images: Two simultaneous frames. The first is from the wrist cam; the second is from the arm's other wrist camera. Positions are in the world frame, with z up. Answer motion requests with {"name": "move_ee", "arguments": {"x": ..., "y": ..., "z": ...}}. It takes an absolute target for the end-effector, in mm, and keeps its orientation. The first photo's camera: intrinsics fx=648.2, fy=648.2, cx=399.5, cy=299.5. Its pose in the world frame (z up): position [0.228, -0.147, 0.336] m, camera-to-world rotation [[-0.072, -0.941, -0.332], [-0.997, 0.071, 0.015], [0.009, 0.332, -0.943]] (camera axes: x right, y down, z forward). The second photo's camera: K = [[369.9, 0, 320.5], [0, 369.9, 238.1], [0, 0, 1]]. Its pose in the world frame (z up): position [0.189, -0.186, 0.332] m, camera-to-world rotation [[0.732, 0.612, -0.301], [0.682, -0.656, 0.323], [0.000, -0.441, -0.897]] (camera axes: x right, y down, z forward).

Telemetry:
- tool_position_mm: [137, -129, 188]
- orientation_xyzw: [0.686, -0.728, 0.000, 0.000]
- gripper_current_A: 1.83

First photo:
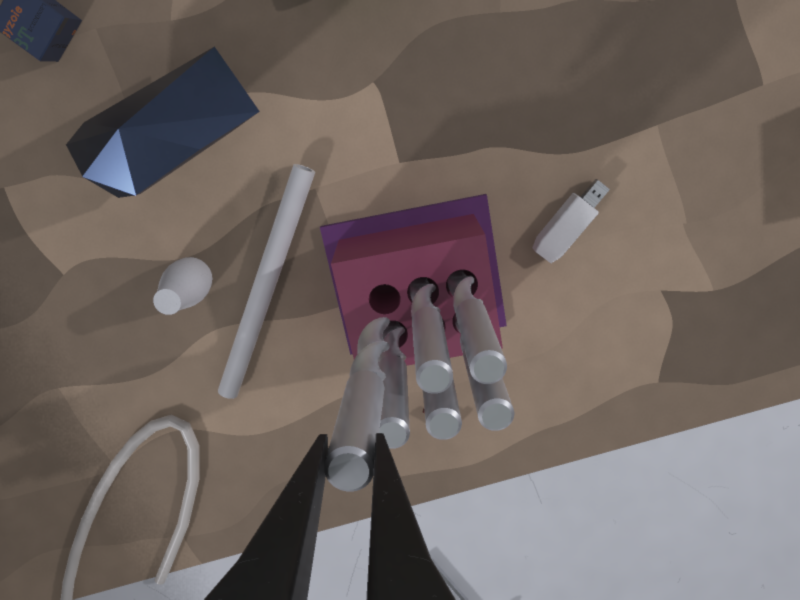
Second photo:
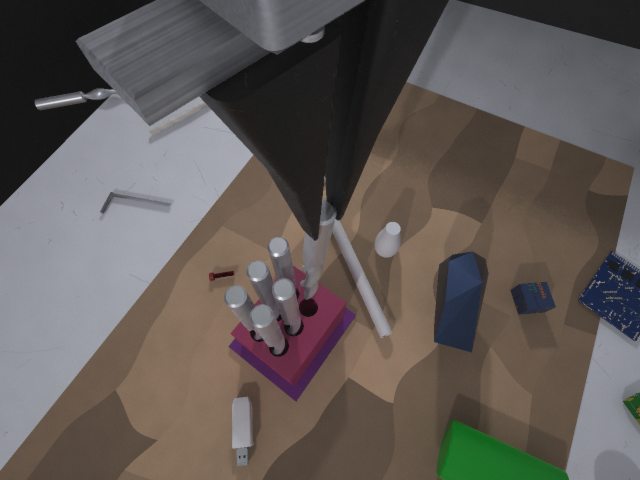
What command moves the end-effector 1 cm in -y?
{"name": "move_ee", "arguments": {"x": 137, "y": -139, "z": 188}}
